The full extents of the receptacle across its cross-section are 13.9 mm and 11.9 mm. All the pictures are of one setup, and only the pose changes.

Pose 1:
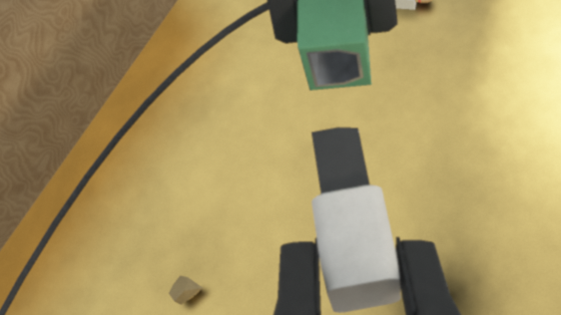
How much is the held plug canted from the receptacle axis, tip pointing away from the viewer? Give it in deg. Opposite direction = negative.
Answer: -0.2
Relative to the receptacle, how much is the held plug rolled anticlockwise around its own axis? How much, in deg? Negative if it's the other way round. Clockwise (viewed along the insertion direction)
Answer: -1.5
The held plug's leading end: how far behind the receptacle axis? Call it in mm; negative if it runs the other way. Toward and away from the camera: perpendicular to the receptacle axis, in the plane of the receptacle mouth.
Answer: 4
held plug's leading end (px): [336, 140]
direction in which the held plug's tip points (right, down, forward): [-0.15, -0.79, 0.59]

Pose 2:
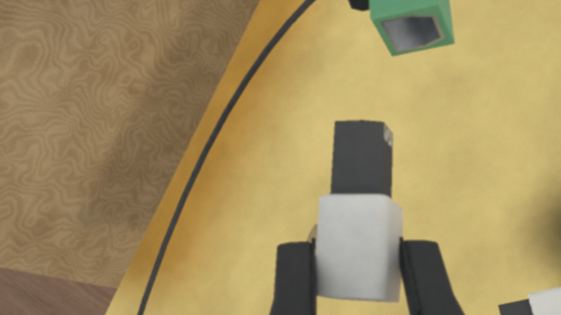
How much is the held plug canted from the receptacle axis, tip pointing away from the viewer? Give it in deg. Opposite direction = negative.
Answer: -8.8
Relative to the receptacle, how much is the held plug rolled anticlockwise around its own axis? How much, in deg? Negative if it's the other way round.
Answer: -3.2
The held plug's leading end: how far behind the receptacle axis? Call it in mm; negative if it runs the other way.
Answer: 2
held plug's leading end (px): [365, 127]
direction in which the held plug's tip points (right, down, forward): [0.06, -0.93, 0.36]
